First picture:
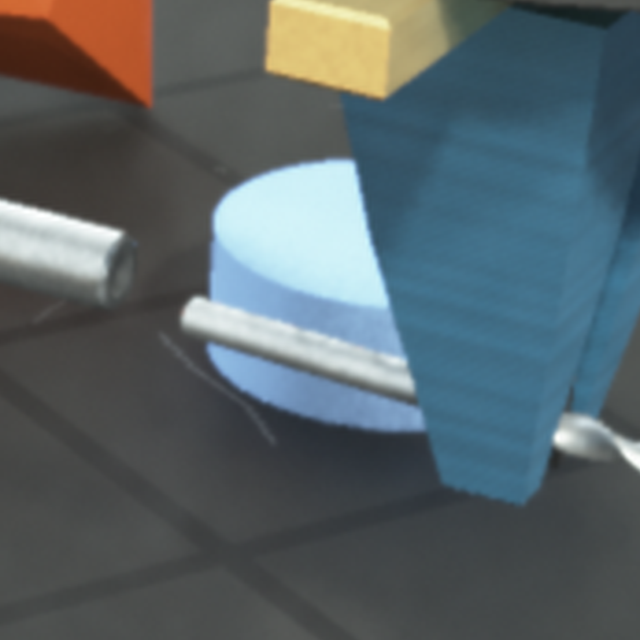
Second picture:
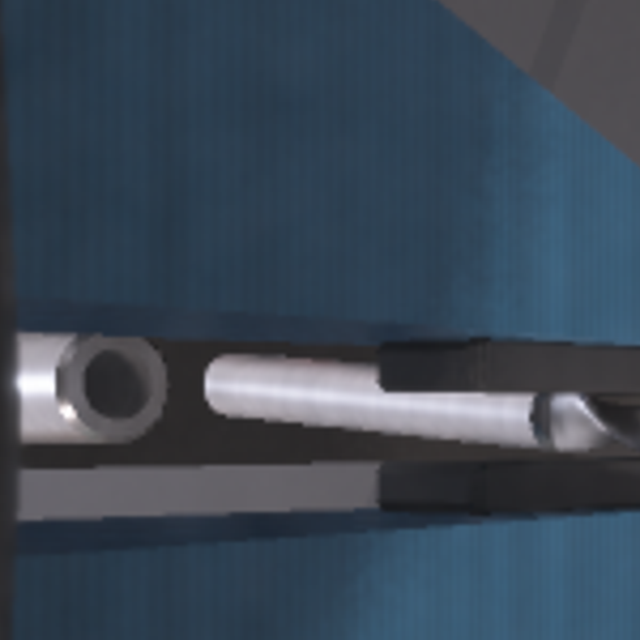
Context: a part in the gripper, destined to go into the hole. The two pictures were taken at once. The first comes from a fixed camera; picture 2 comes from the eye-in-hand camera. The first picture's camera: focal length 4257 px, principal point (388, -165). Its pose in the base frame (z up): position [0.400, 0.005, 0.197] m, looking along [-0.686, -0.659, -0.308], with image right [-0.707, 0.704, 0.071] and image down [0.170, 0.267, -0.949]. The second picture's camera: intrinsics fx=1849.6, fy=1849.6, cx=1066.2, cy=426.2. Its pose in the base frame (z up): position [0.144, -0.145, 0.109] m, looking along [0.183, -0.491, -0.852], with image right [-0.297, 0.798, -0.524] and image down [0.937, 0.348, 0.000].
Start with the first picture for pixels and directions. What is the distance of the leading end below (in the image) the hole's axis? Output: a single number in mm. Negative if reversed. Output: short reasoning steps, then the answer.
Leading end at (189, 316), hole at (121, 273)
Gap along the axis ≈ 6.7 mm
Pushed straight in, it lands at (119, 297)
Its miss has a component of 23.7 px down in the image
Scale that way ≈ 11.99 px/mm
Offset = 23.7 / 11.99 = 2.0 mm
Answer: 2.0

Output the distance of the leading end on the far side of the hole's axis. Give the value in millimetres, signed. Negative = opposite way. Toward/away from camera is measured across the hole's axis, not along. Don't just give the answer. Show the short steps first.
The first picture: leading end at (189, 316), hole at (121, 273)
The second picture: leading end at (228, 384), hole at (117, 383)
Let g be the gap along the axis, d the offset away from the first picture's camera, and s the offset downward in the first picture
s ≈ 2.0 mm
In the first picture it looks 6.5 mm out along the axis: 0.91 g + 0.41 d = 6.5
In the second picture it looks 0.1 mm across the axis (down is positive): -0.87 d + 0.48 s = 0.1
Solving: g = 6.7 mm, d = 1.0 mm
Answer: 1.0

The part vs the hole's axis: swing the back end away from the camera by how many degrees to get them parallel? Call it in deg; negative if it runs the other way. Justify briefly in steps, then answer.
Leading end at (189, 316)
30 mm back along its center line: (506, 413)
If it were straight, that would be at (517, 402)
The difference has a component of 7.3 px closer to the camera
At about 4.0 px/mm, that's 7.3 / 4.0 = 1.8 mm
Its back end leans asin(1.8 / 30) = 3° that way, so its leading end points farther from the camera
Answer: 3
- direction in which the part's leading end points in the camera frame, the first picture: [-0.87, -0.21, 0.44]
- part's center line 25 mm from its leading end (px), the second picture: (556, 414)
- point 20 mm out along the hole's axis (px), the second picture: (354, 378)
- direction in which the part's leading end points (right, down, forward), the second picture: [-0.85, -0.07, 0.52]
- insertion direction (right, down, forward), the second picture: [-0.85, 0.00, 0.52]
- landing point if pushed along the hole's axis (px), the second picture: (155, 385)
